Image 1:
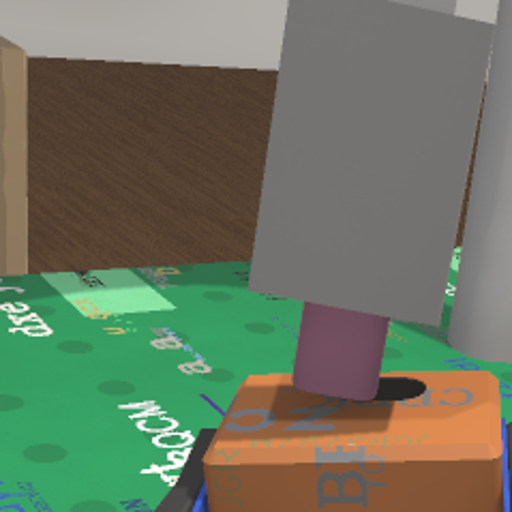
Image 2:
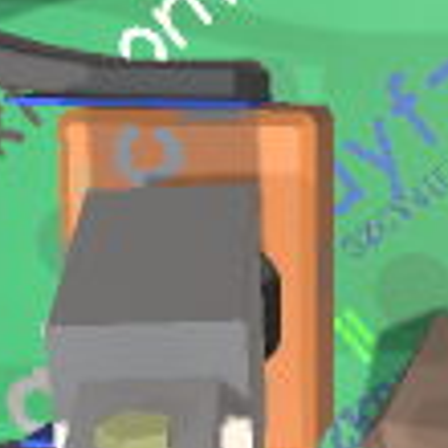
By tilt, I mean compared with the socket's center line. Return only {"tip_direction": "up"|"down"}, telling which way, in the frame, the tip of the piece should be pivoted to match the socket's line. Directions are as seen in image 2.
{"tip_direction": "down"}
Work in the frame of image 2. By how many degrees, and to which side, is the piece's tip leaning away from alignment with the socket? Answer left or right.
8 degrees, left
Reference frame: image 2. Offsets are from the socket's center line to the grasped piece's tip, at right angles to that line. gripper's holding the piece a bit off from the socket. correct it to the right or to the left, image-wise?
to the right
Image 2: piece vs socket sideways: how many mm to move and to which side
6.3 mm, right
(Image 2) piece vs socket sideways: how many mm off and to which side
6.3 mm, left
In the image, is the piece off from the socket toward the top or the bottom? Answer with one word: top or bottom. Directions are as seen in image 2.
top
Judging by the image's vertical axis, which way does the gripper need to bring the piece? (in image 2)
Down
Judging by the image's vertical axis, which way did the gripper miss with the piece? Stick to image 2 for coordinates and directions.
Up
